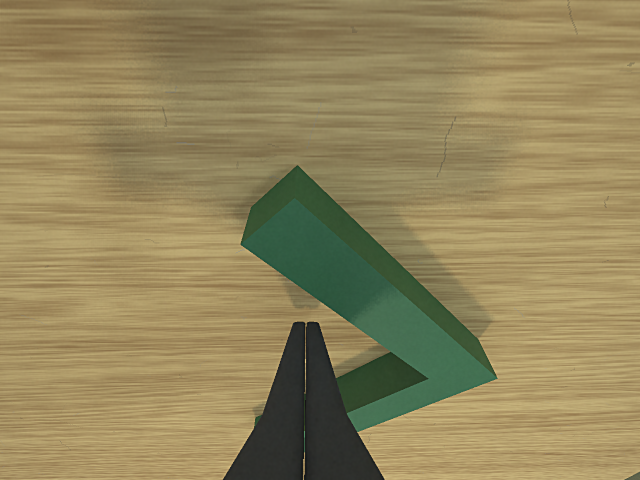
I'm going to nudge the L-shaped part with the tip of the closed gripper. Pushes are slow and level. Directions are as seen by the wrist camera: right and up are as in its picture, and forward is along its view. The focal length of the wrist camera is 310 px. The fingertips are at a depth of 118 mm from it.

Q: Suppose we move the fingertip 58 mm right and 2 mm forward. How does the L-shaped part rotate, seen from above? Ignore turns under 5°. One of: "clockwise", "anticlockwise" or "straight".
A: clockwise

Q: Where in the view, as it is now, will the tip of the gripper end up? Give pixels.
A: [456, 327]

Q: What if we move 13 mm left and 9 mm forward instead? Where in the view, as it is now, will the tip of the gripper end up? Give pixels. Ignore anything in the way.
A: [274, 322]
